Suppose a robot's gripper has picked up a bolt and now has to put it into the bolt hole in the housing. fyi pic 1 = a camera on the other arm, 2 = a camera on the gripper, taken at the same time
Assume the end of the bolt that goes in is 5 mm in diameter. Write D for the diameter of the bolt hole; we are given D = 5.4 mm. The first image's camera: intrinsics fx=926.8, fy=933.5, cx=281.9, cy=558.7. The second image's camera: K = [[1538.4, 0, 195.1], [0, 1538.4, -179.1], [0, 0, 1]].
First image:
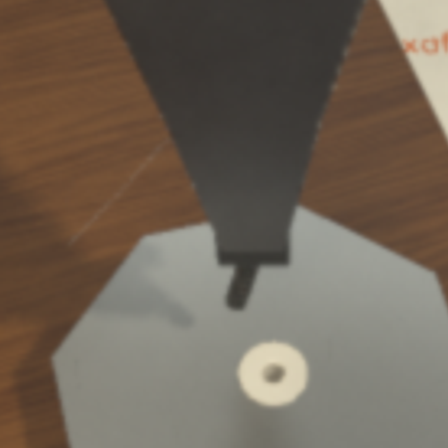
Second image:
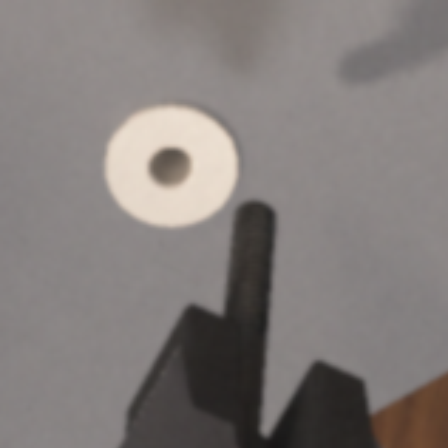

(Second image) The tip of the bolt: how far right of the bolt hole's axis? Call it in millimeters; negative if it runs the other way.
9.6
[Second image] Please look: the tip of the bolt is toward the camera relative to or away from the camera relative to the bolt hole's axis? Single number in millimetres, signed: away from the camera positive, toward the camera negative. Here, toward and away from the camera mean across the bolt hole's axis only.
-4.2
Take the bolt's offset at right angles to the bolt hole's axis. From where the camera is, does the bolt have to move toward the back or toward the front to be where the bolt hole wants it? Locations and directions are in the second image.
back
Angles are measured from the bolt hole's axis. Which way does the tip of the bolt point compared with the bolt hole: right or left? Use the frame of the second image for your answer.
Right
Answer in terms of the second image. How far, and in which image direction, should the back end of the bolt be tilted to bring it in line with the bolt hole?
7° to the right
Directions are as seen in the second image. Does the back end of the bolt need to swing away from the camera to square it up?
No
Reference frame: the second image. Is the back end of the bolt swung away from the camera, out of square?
Yes
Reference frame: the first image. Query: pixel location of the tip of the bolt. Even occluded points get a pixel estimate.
(235, 302)
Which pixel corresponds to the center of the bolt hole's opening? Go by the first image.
(273, 372)
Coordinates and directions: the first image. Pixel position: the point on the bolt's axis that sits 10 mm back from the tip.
(244, 275)
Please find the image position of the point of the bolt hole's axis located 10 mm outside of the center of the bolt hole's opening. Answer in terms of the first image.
(273, 350)
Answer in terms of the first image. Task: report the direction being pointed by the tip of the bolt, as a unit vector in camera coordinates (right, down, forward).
[-0.23, 0.30, 0.93]
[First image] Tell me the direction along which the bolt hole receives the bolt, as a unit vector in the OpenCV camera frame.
[-0.01, 0.32, 0.95]
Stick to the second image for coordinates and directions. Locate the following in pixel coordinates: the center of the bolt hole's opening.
(171, 167)
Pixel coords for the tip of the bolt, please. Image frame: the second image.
(255, 215)
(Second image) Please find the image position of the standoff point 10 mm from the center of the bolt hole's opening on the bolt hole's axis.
(171, 209)
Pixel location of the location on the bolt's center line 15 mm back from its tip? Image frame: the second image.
(246, 315)
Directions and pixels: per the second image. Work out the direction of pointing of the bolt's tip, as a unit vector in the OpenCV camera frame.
[0.10, -0.46, 0.88]
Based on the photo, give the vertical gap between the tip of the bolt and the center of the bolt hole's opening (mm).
19.4
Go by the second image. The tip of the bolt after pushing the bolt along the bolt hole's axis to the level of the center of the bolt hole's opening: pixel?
(247, 133)
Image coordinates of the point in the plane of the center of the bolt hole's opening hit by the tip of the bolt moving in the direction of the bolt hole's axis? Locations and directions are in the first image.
(238, 348)
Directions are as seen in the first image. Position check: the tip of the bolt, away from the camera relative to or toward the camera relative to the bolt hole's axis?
Away
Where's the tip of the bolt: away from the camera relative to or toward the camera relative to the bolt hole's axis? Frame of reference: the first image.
Away
